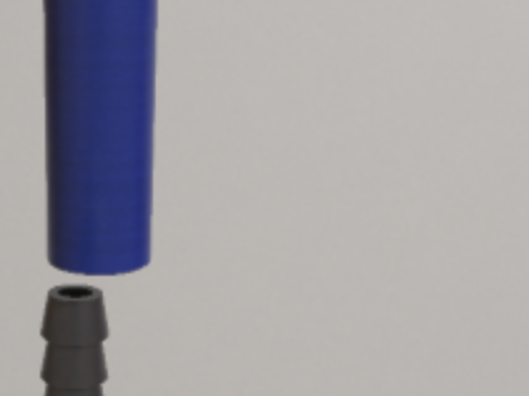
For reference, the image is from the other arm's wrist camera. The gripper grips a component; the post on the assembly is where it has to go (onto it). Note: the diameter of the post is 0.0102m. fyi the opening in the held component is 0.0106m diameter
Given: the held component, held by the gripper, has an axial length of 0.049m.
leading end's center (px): (98, 260)
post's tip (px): (75, 292)
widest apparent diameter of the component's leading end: 104 px
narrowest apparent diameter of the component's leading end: 30 px
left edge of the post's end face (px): (47, 291)
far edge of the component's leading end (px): (98, 246)
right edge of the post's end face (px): (102, 292)
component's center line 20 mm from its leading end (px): (99, 109)
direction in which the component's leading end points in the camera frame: [0.00, 0.92, 0.39]
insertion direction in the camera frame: [-0.02, 0.93, 0.38]
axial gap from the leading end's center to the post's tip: 7 mm
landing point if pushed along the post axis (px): (97, 306)
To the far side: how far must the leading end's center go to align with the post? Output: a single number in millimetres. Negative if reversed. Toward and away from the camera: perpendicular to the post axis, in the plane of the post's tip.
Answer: +6
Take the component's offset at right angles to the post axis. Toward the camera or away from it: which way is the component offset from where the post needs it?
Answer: Toward
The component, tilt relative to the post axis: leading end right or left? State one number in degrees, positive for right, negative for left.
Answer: +1
